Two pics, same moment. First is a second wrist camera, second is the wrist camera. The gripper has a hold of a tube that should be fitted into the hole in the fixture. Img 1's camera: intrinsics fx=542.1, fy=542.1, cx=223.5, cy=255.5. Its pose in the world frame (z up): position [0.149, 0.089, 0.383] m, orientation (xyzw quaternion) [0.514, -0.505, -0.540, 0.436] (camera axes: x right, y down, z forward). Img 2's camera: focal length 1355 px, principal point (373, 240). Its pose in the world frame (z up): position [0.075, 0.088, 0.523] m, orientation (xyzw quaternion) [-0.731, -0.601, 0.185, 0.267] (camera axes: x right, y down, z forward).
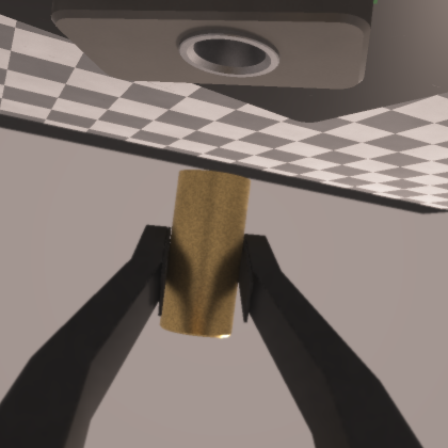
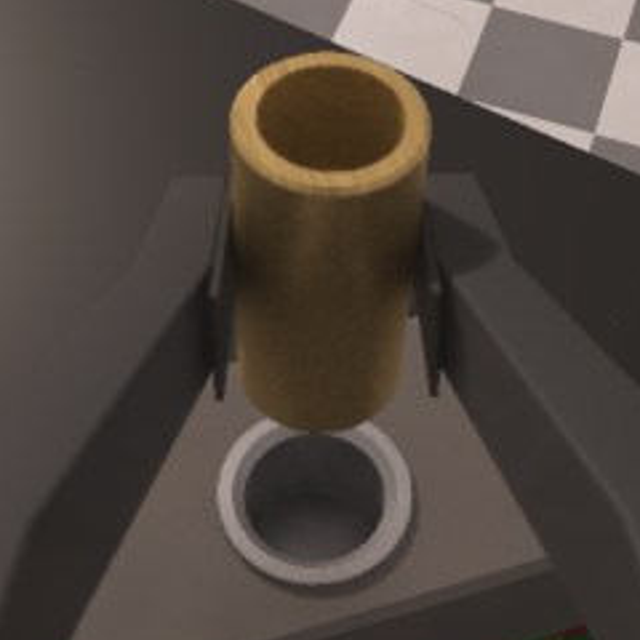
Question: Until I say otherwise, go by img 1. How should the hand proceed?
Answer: Swing the tube's rear end 2.1° closer to the camera, pivoting on its leading end. Then guide it straight in.
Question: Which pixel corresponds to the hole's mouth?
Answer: (228, 58)
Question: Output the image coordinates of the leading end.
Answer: (214, 176)
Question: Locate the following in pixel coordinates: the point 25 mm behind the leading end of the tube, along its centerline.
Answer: (205, 249)
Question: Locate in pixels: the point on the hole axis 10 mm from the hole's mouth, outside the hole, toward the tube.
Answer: (225, 86)
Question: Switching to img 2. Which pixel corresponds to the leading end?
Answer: (319, 363)
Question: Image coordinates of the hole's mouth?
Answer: (315, 490)
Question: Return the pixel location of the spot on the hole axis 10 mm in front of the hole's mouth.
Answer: (316, 463)
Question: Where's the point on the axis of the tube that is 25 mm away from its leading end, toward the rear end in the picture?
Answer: (324, 260)
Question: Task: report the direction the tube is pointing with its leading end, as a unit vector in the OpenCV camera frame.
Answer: [-0.06, 0.64, 0.77]
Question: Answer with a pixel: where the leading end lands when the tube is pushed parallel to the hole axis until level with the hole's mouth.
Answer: (315, 490)
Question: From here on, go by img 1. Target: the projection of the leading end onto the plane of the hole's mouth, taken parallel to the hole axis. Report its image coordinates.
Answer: (228, 58)
